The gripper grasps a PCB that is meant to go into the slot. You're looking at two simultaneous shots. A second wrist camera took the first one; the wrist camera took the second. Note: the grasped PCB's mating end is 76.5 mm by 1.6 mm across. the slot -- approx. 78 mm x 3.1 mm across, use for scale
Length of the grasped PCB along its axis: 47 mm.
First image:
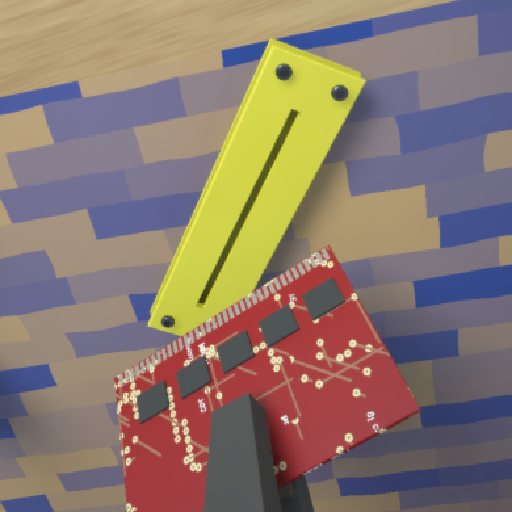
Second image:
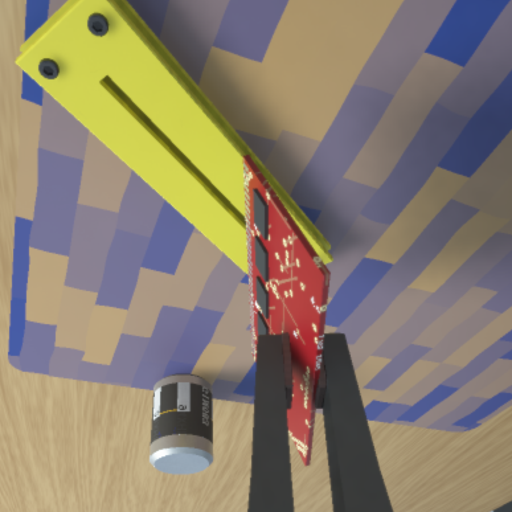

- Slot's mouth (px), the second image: (204, 181)
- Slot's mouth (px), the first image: (243, 218)
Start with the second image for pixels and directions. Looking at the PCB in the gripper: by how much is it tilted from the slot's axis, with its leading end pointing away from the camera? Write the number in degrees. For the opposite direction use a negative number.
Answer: 7
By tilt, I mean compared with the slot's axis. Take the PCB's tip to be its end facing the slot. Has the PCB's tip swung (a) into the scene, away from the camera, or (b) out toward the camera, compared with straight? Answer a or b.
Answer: a
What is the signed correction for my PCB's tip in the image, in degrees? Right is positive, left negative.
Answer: 17°
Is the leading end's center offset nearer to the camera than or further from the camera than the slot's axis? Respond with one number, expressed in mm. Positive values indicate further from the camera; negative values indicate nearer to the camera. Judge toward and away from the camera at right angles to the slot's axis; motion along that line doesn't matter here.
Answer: 17.5
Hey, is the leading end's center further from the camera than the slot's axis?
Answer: Yes
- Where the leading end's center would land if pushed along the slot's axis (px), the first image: (218, 269)
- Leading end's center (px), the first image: (218, 314)
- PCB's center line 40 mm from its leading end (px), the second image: (304, 370)
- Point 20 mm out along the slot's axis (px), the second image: (204, 229)
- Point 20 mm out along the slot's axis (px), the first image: (246, 259)
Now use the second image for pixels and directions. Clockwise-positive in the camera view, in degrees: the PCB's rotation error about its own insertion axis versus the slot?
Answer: 34°
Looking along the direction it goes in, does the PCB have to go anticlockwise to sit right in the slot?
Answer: Yes
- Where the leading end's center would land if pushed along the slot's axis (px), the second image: (247, 225)
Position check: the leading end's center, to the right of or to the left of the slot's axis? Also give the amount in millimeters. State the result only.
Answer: Right, 12.5 mm
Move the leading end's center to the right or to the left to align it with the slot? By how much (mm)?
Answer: Left, 12.5 mm
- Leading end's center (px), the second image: (250, 271)
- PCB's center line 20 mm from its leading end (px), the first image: (237, 379)
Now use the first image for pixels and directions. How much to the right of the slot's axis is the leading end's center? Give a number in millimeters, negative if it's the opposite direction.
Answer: -8.4
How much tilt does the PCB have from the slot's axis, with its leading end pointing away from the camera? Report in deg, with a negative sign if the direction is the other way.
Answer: -11
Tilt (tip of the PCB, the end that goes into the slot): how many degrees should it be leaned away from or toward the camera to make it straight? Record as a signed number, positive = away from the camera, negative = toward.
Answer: 11°
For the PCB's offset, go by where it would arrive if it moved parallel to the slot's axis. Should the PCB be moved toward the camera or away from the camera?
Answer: toward the camera
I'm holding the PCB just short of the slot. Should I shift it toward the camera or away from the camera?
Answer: I should shift it toward the camera.
